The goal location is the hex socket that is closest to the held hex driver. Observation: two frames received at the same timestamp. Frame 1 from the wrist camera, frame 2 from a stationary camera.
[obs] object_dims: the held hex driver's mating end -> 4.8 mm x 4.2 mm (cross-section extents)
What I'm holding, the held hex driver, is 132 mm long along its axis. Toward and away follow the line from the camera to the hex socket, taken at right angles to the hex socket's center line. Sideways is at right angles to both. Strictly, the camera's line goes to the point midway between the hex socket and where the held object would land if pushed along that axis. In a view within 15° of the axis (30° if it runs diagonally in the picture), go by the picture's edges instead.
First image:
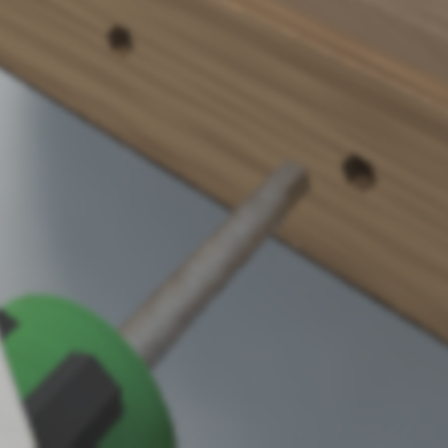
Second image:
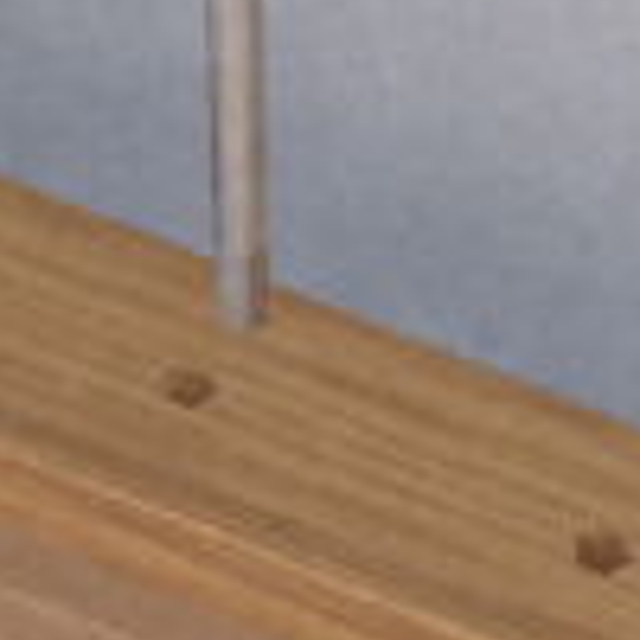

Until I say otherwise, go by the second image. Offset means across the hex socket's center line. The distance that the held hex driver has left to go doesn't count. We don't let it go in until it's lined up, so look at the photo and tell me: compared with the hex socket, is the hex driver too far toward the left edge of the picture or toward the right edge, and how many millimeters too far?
Toward the right edge, 4.1 mm
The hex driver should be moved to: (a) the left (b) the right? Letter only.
a
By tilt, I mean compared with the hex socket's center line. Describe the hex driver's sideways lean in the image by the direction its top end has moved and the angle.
Left, 7.1°
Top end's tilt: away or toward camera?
away
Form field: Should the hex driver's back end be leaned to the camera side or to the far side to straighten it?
The back end should be leaned 3.4° to the camera side.
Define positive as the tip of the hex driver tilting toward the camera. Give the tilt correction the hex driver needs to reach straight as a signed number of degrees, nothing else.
-3.4
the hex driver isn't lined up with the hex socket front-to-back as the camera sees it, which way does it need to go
back, away from the camera
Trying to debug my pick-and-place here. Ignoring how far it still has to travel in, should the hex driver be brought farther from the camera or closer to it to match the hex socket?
Farther
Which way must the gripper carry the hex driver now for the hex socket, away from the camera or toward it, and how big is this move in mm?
Away from the camera, 1.2 mm.
